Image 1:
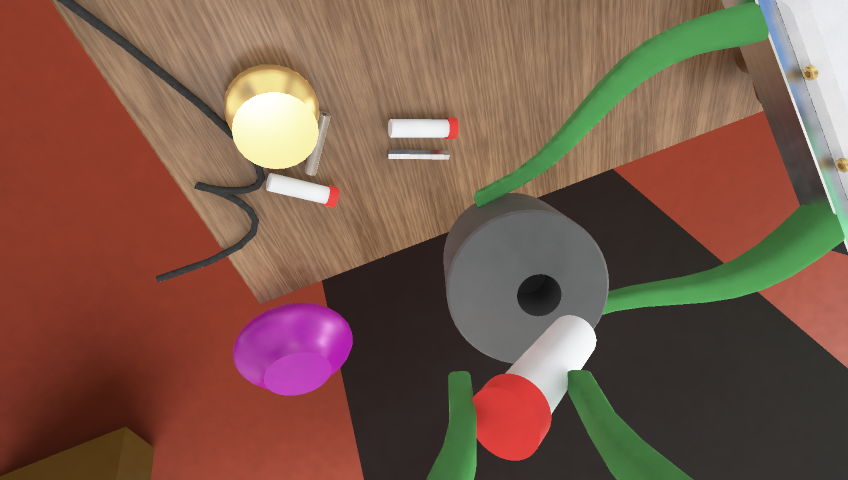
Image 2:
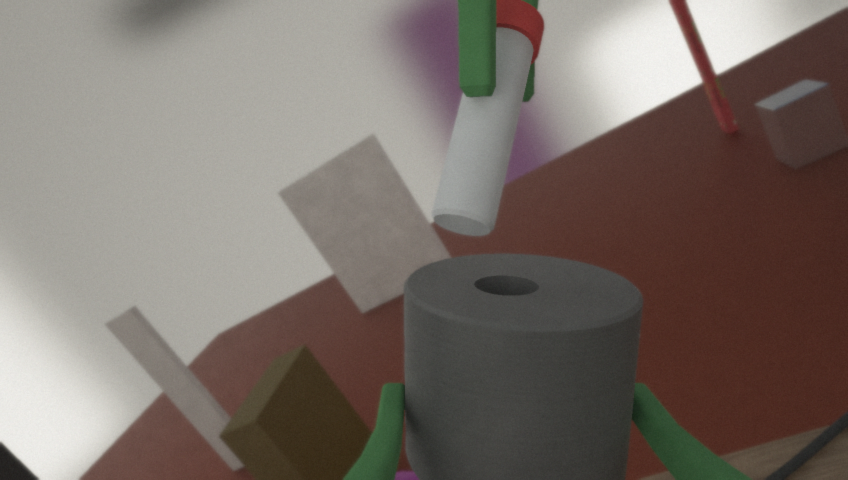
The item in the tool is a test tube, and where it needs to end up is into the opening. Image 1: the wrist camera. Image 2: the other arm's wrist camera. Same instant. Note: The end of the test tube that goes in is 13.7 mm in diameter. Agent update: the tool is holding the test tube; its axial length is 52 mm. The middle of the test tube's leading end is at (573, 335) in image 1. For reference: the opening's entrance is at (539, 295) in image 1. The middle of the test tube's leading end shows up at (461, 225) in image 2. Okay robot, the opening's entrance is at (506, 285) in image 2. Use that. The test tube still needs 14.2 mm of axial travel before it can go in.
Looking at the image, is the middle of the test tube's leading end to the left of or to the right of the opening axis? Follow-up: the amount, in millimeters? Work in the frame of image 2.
left, 10.0 mm
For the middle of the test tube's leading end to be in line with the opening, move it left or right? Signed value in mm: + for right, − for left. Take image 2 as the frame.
10.0
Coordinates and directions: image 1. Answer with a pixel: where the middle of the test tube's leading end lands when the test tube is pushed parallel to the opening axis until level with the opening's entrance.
(561, 318)
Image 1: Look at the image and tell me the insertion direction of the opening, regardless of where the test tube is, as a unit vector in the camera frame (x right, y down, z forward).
[0.01, -0.21, 0.98]
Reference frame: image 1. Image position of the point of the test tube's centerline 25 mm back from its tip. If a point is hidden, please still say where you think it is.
(545, 370)
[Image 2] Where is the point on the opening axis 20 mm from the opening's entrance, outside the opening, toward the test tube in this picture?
(509, 196)
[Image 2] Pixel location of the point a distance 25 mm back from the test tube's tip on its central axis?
(486, 123)
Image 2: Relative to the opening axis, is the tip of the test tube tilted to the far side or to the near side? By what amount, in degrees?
near side, 29.9°
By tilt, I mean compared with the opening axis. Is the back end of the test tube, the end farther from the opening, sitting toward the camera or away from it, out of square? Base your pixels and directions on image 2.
Away from it
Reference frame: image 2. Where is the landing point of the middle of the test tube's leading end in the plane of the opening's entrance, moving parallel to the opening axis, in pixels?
(460, 289)
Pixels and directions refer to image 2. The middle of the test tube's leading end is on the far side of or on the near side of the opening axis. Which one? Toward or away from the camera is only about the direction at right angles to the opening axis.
near side
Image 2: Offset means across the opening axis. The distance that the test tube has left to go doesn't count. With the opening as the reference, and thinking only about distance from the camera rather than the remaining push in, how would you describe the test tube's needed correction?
Further from the camera
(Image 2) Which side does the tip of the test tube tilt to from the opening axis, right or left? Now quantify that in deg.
left, 10.8°
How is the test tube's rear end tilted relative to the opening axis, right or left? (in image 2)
right
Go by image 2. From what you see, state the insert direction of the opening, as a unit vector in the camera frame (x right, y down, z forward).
[0.00, 0.98, 0.22]
